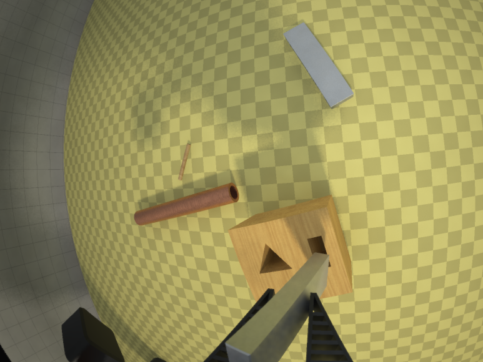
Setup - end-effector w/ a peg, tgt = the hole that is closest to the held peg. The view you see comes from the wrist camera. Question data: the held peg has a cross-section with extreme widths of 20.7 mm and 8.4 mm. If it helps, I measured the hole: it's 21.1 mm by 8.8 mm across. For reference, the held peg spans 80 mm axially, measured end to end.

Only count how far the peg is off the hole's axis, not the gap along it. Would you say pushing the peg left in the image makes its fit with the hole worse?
No
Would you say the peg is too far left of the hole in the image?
No
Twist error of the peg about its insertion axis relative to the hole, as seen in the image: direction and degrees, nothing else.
clockwise 20.2°
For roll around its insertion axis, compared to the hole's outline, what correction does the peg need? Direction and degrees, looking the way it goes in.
Counterclockwise 20.2°
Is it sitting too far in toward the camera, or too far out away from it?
Too far out away from it
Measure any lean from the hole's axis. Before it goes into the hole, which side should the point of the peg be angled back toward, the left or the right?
It should be angled back toward the left.
